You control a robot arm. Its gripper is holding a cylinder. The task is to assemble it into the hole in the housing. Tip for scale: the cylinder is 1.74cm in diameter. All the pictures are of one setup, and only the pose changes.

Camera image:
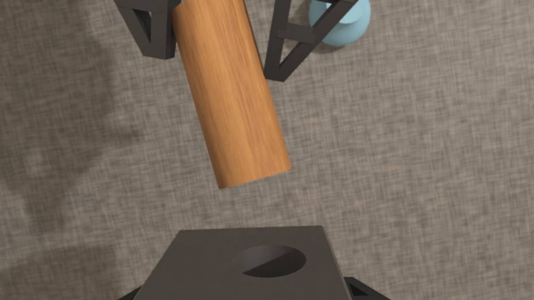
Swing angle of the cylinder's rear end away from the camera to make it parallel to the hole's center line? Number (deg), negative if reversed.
-11.5

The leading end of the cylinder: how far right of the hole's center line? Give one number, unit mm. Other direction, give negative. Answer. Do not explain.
-2.6

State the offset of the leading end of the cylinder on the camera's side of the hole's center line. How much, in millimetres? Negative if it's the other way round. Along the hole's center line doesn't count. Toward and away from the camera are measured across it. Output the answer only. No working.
0.4
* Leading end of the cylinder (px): (255,178)
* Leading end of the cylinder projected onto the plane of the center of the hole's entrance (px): (258,260)

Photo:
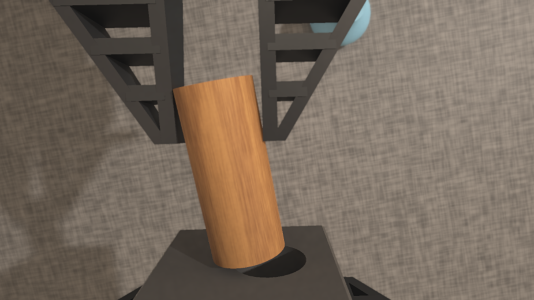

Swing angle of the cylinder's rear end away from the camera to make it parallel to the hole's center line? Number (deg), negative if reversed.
0.2

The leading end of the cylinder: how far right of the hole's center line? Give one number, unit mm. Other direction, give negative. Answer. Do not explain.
-4.8

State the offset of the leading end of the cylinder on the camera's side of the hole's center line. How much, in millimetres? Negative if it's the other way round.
0.2
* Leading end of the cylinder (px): (249,250)
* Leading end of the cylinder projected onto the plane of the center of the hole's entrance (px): (249,261)

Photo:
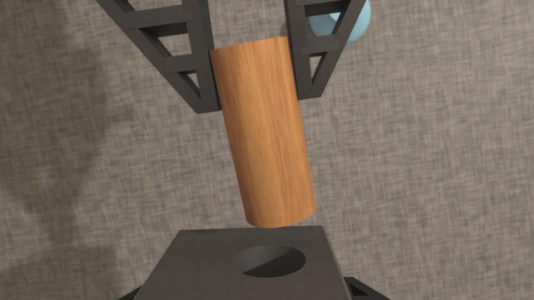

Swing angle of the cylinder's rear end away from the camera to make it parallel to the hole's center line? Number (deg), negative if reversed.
5.1

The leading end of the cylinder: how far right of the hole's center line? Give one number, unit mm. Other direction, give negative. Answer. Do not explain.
3.1

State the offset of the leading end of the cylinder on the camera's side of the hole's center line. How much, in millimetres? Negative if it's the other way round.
-3.7
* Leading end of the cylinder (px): (280,211)
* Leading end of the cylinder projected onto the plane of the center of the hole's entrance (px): (281,252)

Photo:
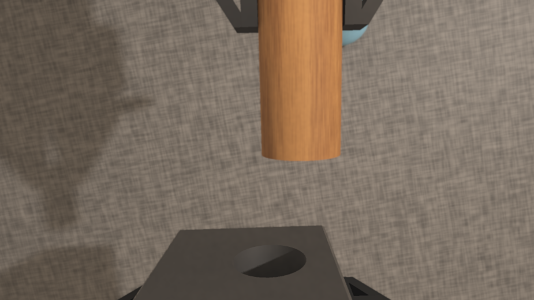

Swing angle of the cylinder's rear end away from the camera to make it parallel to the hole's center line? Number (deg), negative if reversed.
0.0

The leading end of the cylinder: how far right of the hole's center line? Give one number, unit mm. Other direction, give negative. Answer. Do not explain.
7.9

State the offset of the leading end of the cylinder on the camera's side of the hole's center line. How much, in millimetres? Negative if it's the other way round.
2.7
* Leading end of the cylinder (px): (300,153)
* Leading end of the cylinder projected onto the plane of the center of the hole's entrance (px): (302,263)

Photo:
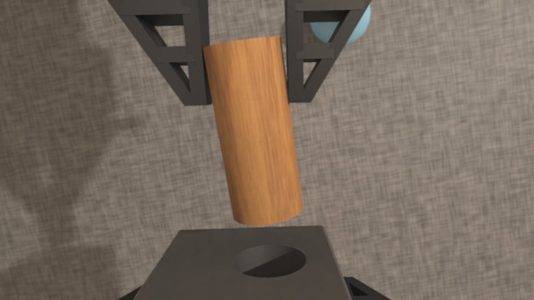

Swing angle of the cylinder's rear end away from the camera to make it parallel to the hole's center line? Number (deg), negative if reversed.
3.2

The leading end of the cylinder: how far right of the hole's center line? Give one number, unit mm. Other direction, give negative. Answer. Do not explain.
0.1

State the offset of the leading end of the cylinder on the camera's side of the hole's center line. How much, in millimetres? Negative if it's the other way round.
-4.2
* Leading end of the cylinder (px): (268,210)
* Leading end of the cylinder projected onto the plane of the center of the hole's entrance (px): (269,252)

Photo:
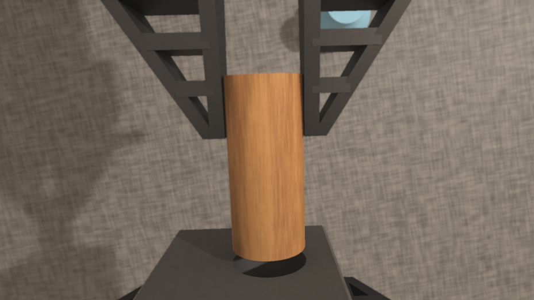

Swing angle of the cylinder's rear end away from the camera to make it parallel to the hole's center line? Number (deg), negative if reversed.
0.0

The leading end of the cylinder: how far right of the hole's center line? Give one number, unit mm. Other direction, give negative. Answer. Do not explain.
0.0

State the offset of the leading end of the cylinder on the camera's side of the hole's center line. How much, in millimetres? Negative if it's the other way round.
-0.2
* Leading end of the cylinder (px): (269,245)
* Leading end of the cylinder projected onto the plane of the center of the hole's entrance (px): (269,259)

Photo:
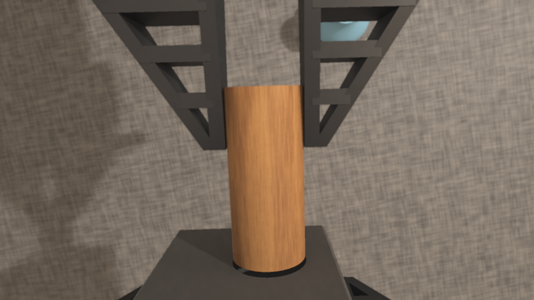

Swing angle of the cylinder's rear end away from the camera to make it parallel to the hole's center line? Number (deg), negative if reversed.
0.0

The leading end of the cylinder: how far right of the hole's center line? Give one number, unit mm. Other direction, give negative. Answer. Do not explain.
0.0

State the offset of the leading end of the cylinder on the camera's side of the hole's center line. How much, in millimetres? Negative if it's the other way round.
0.0
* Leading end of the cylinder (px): (269,254)
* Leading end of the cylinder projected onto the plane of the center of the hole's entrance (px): (269,259)

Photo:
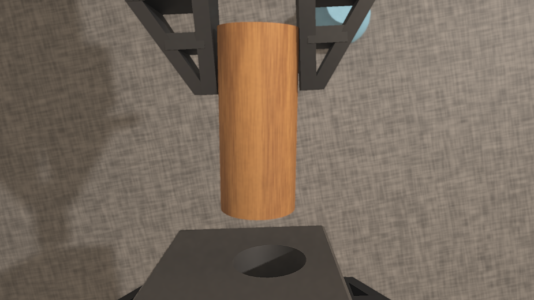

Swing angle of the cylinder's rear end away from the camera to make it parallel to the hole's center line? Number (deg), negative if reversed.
1.7

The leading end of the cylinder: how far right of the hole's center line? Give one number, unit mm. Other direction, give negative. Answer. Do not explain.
-2.2

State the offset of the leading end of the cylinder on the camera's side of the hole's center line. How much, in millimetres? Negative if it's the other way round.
-0.2
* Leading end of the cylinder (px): (258,206)
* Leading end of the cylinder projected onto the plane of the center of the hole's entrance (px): (260,259)
